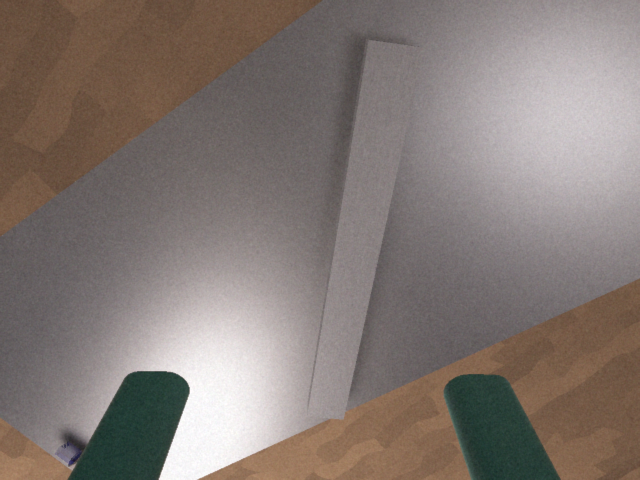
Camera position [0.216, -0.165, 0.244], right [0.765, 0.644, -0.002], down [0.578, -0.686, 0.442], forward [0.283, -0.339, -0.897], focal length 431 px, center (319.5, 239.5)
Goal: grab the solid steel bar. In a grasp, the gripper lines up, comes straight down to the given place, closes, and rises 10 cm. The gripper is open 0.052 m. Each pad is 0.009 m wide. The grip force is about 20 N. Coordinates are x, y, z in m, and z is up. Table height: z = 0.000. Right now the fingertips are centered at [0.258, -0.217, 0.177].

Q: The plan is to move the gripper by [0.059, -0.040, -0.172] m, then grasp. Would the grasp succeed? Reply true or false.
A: true

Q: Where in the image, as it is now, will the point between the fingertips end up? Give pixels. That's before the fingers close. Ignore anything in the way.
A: [349, 263]

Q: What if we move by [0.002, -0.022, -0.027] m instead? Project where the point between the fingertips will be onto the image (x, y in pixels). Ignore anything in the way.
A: [273, 362]

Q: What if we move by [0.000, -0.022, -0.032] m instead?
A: [268, 347]
